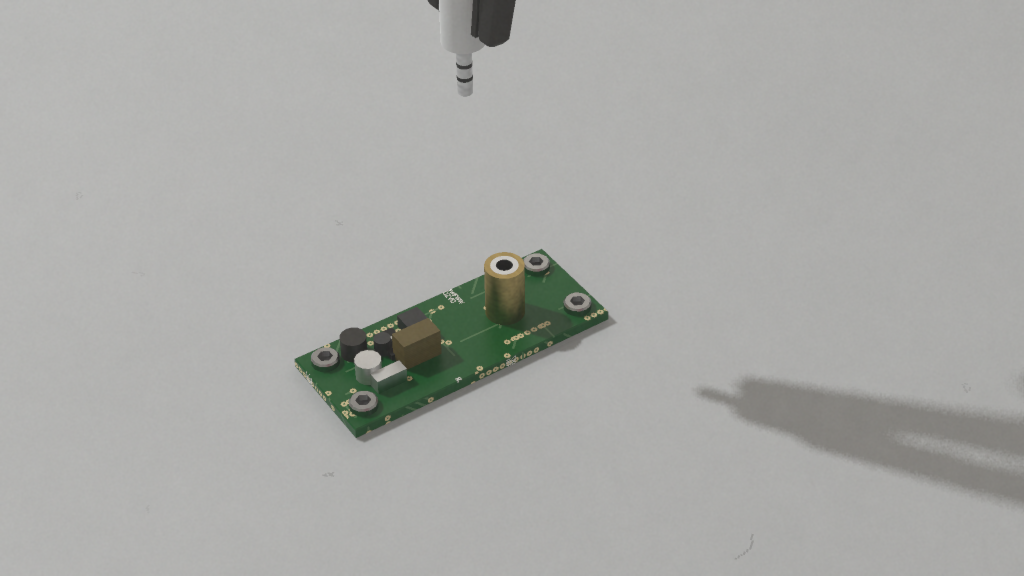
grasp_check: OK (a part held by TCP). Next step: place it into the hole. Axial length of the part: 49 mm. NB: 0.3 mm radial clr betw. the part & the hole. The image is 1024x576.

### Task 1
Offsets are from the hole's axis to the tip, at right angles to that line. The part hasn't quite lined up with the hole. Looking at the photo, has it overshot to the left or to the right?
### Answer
It has overshot to the left.
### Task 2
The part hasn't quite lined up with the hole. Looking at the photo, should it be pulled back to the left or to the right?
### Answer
It should be pulled back to the right.
